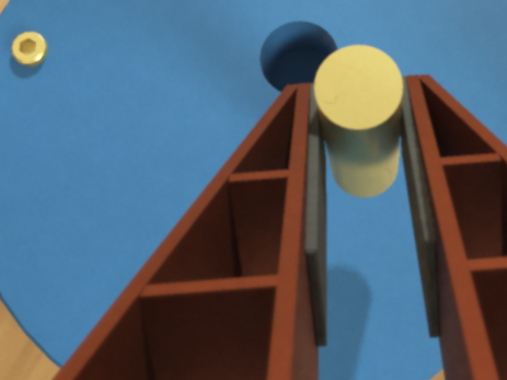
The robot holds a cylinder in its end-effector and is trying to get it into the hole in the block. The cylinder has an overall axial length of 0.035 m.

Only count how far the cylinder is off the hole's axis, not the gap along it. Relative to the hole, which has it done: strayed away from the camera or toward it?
toward
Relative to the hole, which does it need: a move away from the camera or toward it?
away
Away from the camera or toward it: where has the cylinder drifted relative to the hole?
Toward it
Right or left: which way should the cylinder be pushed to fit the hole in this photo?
It should be pushed to the left.
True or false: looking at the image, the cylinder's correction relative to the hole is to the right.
False
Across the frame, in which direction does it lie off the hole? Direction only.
right
